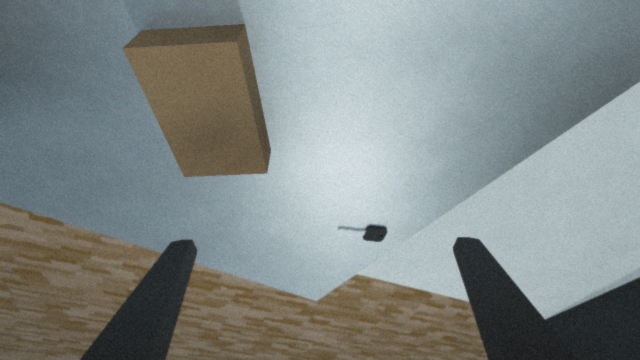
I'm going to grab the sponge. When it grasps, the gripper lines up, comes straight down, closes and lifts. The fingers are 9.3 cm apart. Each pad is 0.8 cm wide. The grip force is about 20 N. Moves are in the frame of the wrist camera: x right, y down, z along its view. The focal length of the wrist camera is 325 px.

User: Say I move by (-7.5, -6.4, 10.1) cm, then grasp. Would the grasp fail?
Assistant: No.
